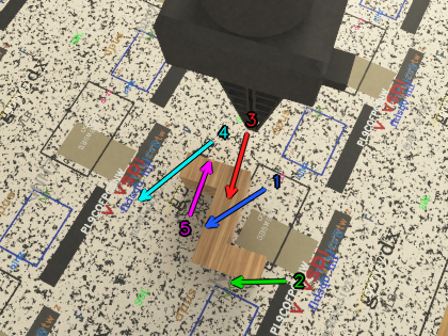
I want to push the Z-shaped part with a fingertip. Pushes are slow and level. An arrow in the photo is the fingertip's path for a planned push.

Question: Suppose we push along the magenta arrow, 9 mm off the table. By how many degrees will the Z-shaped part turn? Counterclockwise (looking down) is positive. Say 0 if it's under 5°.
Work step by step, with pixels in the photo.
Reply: The push goes from (190, 214) to (209, 163).
In the photo, it goes mostly up.
The center of mass is at (223, 219).
The push's line passes left of the center of mass.
Pushing up, left of the center of mass, turns it clockwise.
Answer: -16
